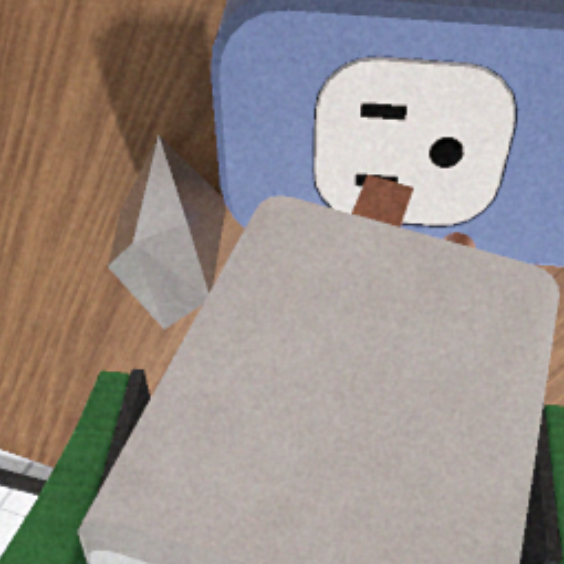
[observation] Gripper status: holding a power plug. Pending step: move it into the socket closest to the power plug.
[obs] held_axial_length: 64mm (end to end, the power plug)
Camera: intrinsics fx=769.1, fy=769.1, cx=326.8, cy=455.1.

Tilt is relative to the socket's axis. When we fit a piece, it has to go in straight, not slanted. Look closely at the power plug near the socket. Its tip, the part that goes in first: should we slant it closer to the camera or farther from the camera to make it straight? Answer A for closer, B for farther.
A

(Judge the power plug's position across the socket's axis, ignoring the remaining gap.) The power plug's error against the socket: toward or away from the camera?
Toward

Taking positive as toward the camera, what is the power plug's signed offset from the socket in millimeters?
+5.2 mm

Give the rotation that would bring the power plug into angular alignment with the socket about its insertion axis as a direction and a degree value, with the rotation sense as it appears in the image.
anticlockwise 5 deg

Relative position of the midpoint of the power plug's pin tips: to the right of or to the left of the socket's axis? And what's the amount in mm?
Right, 1.0 mm

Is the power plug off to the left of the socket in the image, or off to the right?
It's off to the right.

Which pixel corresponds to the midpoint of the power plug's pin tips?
(417, 233)

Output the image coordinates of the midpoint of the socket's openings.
(410, 150)

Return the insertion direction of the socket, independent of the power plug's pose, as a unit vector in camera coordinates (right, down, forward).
[0.07, -0.81, 0.58]

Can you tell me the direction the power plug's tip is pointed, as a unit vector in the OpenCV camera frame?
[0.27, -0.77, 0.58]

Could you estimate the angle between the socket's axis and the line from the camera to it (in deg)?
33°

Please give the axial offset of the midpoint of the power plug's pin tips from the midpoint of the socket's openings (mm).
28.1 mm

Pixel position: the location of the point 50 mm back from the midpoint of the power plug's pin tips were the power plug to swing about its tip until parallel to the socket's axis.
(419, 552)

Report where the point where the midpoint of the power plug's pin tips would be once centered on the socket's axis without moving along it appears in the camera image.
(410, 263)
